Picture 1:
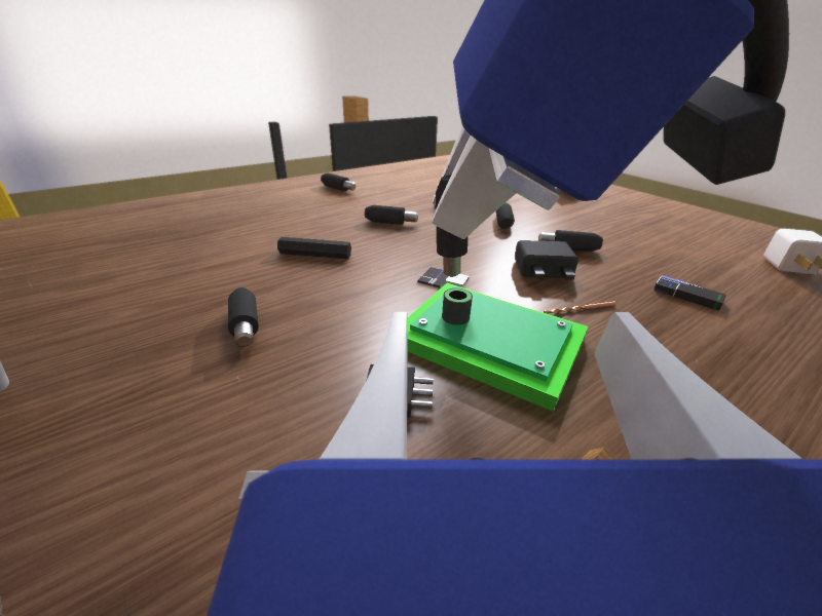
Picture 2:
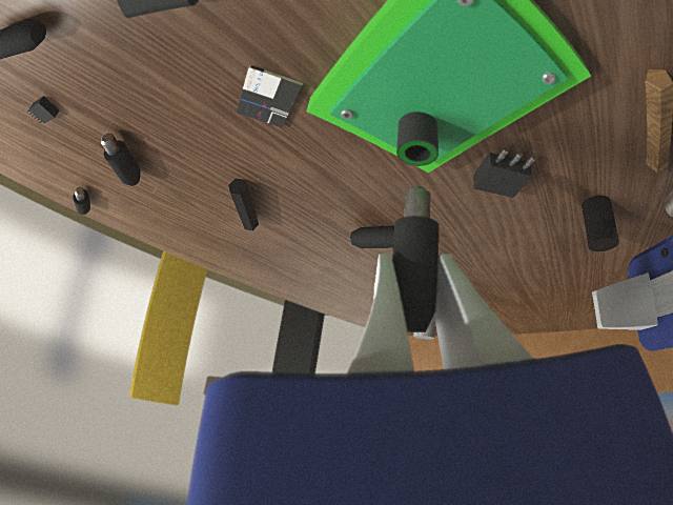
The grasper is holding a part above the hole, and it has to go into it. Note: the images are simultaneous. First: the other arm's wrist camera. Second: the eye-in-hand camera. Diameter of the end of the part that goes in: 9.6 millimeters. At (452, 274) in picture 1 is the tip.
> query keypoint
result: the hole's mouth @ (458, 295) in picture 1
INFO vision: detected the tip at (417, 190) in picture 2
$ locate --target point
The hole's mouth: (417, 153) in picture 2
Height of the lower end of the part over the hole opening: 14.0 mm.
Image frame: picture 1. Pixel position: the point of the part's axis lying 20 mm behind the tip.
(452, 240)
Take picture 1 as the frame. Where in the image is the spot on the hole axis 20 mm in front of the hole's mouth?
(461, 263)
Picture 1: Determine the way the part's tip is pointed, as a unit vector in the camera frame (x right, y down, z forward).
[0.05, 0.83, 0.56]
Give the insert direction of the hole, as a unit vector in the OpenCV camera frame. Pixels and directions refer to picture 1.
[-0.03, 0.84, 0.54]
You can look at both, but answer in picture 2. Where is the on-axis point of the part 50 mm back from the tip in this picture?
(410, 325)
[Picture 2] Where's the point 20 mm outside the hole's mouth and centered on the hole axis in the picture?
(416, 197)
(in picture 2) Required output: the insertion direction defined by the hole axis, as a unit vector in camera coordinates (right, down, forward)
[0.15, -0.92, 0.35]
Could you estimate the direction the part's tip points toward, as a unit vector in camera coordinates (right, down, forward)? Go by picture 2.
[0.12, -0.95, 0.28]
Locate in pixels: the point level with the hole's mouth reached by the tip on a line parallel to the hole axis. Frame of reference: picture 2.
(418, 161)
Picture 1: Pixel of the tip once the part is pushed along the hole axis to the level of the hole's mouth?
(450, 296)
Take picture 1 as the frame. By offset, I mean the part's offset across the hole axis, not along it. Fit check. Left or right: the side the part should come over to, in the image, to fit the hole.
Right
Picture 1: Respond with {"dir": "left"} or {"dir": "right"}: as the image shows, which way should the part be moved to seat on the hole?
{"dir": "right"}
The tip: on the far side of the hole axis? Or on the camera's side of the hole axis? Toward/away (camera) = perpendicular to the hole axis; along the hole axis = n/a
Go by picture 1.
camera's side
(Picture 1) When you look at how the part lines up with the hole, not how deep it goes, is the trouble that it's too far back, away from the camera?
No
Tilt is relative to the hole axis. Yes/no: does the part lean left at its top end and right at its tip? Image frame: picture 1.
yes
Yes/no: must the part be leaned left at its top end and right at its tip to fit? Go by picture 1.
no
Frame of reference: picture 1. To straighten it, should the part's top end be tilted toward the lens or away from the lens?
Away from the lens, 2 degrees.
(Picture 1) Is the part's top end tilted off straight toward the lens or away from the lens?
Toward the lens, 2 degrees.
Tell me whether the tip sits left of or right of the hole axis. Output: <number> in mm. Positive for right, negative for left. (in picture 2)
0.5
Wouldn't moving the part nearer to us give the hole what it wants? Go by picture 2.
Yes
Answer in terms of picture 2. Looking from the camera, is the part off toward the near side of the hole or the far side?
Far side
